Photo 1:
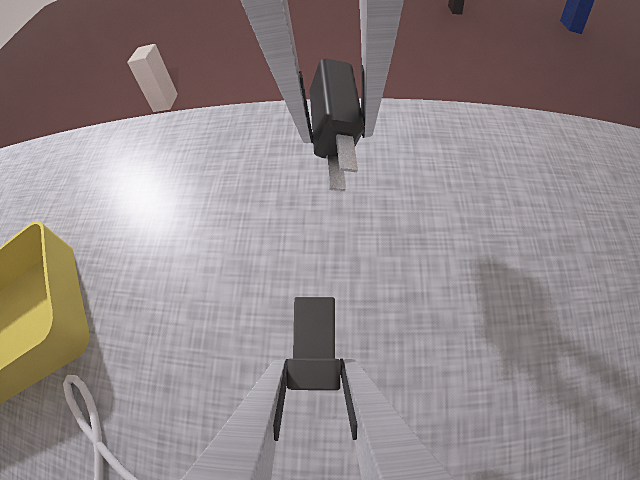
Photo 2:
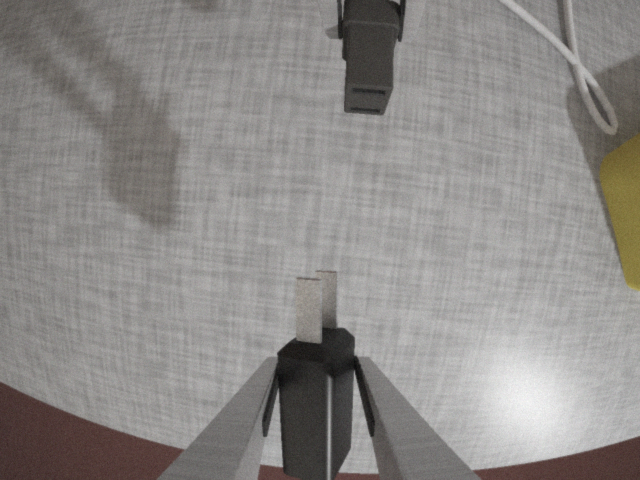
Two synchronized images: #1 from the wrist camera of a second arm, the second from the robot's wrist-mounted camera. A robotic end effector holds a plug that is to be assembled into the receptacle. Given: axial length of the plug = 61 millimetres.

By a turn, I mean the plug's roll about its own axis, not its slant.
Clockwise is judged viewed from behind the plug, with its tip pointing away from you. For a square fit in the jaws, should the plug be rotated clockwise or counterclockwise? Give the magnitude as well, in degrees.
Clockwise, 21 degrees
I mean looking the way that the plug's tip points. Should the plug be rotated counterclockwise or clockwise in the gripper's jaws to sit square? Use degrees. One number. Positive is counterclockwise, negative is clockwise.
-21
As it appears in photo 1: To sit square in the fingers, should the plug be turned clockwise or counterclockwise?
Counterclockwise
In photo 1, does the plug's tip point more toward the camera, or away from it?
Toward
